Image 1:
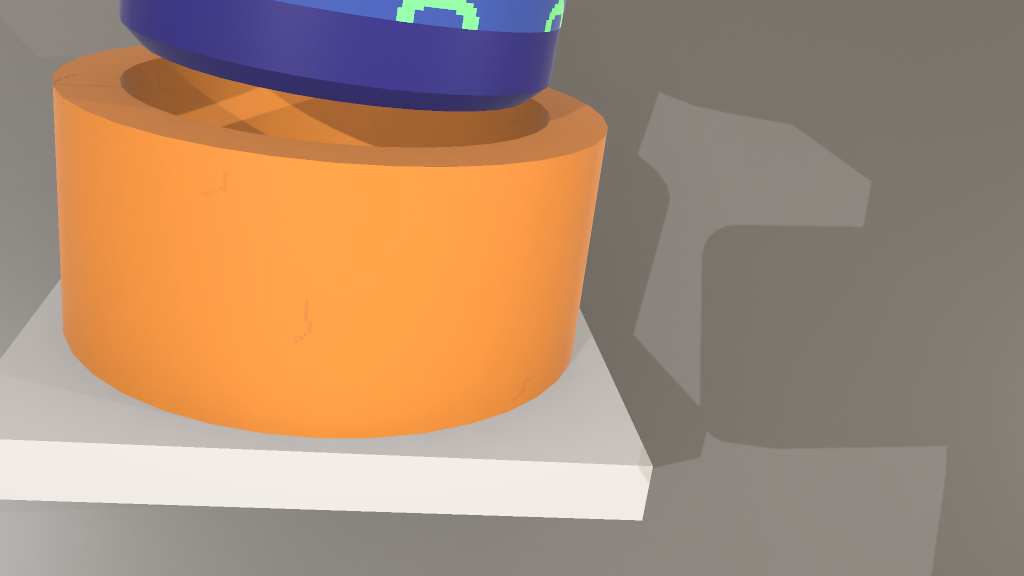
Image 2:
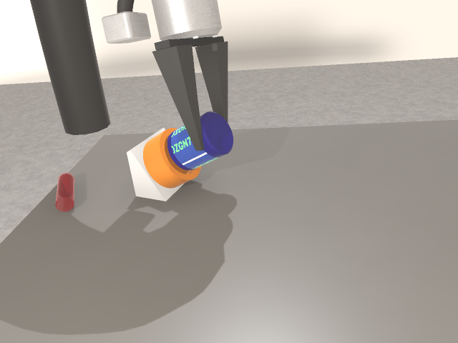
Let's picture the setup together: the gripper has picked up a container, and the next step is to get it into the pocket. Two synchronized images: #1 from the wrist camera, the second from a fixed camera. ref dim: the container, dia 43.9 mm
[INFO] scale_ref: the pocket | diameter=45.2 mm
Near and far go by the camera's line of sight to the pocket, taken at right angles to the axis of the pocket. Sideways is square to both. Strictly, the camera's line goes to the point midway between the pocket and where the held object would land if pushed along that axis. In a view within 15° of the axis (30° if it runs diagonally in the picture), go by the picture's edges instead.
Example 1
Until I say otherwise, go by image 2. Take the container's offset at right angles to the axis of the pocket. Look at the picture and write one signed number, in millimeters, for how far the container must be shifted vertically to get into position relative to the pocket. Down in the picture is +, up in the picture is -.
+2 mm
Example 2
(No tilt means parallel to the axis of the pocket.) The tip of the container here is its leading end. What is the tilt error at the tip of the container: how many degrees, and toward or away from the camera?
3° away from the camera
